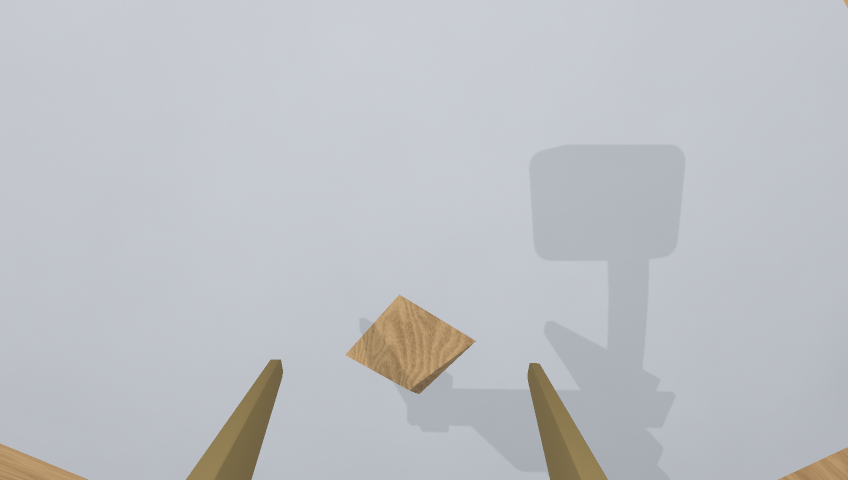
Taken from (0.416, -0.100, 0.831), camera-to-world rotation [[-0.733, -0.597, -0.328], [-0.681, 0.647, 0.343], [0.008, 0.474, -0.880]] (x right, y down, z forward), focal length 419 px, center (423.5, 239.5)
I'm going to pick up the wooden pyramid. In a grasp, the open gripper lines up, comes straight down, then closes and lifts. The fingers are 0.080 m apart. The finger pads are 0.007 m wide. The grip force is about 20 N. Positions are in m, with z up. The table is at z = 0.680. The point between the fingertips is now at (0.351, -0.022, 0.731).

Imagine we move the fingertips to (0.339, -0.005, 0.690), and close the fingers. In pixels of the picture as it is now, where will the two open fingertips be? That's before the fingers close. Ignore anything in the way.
(310, 331) and (494, 334)

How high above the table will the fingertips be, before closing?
0.010 m

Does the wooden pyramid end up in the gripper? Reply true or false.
false
